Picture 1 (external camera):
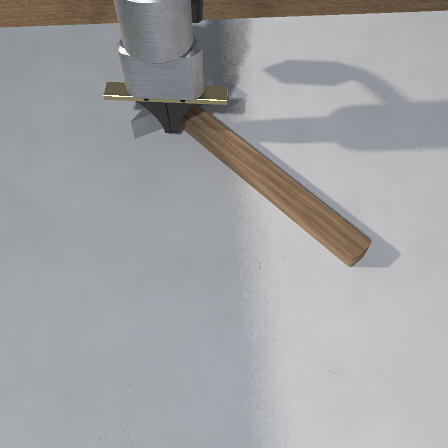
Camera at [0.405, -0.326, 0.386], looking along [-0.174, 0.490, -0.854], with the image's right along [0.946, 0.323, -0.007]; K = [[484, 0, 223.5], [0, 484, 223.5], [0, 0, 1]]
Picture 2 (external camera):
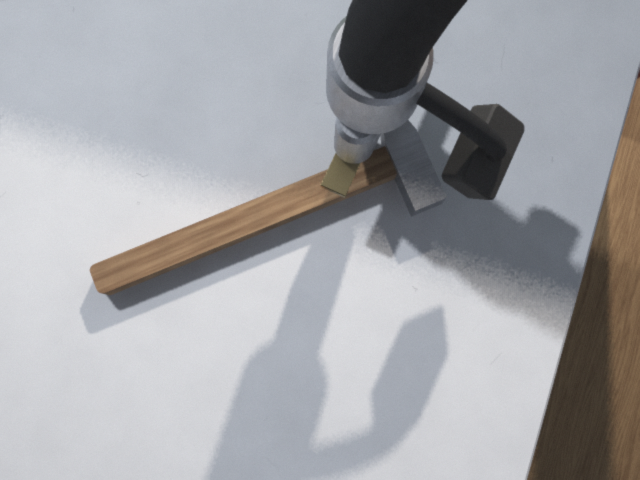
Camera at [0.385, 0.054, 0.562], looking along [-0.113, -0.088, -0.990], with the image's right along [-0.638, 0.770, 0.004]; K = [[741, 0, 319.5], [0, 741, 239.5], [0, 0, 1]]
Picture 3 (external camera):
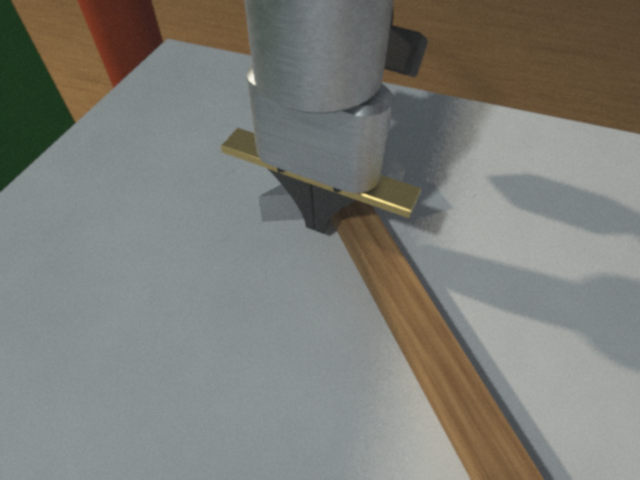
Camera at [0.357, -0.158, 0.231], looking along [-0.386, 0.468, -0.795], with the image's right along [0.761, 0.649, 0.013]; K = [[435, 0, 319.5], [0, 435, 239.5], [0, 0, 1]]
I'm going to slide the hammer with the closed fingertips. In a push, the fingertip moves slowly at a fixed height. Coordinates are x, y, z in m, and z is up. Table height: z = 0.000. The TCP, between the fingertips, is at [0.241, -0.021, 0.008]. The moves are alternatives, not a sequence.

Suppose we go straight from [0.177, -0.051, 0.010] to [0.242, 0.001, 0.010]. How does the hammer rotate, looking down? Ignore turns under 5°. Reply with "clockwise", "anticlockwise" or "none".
anticlockwise

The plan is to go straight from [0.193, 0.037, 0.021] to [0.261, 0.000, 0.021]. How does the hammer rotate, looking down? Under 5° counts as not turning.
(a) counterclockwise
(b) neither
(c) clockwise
b

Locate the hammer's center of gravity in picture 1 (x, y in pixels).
[188, 110]
